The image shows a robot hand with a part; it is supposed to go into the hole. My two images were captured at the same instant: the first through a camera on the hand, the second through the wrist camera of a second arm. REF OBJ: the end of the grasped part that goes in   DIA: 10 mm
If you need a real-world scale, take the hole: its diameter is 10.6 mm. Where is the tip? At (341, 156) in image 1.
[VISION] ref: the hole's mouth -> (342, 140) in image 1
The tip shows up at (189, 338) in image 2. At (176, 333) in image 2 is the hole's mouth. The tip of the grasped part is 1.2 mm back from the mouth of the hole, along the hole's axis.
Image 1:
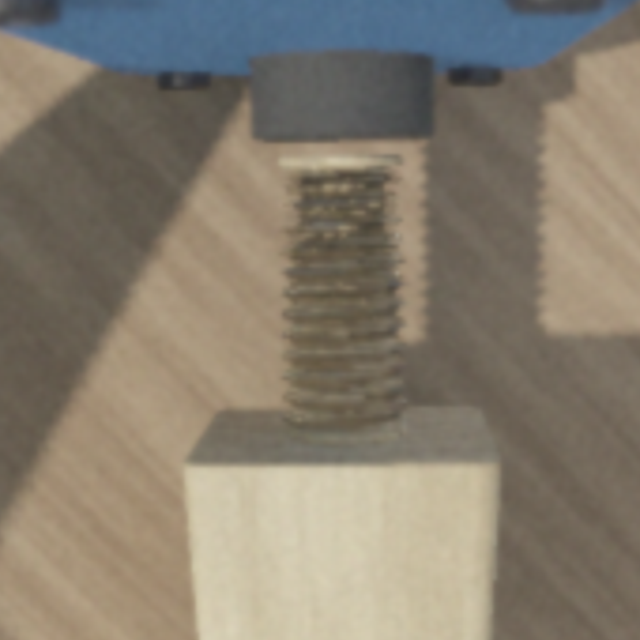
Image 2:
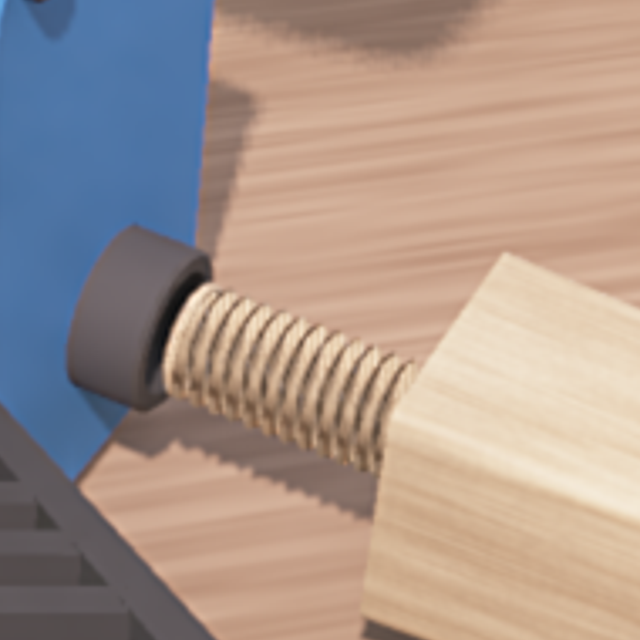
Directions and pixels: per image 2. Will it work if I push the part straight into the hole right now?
Yes. It's lined up and straight, so slide it straight in.
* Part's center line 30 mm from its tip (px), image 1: (346, 539)
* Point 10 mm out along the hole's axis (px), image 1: (343, 271)
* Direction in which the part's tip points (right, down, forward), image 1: [-0.01, -0.98, -0.19]
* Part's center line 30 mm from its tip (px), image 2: (536, 475)
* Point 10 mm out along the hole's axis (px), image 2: (288, 377)
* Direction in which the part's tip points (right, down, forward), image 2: [-0.88, -0.35, 0.31]
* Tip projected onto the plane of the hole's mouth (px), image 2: (176, 333)
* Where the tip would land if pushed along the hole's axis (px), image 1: (341, 140)
